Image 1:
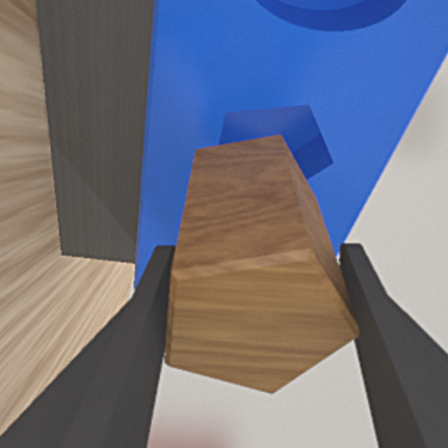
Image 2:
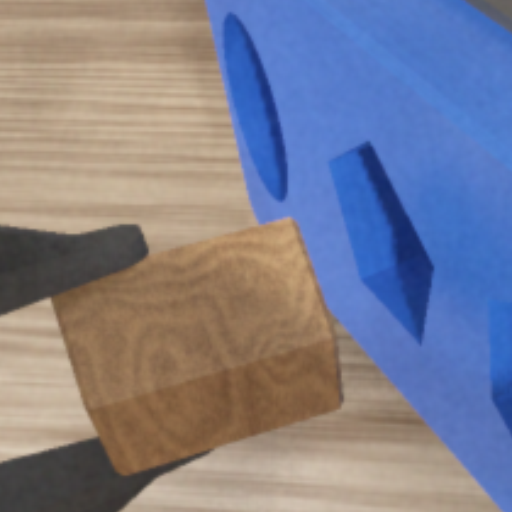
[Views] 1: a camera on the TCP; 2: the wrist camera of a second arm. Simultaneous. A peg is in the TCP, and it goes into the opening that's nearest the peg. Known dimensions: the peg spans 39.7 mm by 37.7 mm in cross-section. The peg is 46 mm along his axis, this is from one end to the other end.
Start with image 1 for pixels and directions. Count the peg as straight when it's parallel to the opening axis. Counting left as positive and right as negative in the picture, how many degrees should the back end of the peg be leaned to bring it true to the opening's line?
2°
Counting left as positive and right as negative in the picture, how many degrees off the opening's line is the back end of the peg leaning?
-2°
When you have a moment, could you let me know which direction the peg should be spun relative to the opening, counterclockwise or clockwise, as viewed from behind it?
Clockwise
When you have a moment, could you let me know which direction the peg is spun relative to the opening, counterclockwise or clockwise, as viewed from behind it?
Counterclockwise
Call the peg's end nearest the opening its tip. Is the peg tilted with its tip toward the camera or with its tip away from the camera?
It's tilted 10° with its tip away from the camera.
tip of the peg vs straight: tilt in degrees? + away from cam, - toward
+10°
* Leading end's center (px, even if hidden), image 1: [248, 188]
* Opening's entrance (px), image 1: [271, 153]
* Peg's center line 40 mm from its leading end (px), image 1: [255, 302]
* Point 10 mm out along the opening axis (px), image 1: [273, 173]
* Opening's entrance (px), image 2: [381, 240]
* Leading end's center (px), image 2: [315, 306]
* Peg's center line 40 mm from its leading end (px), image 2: [115, 364]
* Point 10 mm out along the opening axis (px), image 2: [336, 258]
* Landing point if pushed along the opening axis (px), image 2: [388, 276]
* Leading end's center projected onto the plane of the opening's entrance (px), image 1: [247, 153]
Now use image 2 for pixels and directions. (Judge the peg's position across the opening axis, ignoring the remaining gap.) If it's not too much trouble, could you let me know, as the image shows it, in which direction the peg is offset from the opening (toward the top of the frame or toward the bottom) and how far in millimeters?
Toward the bottom of the frame, 7.1 mm
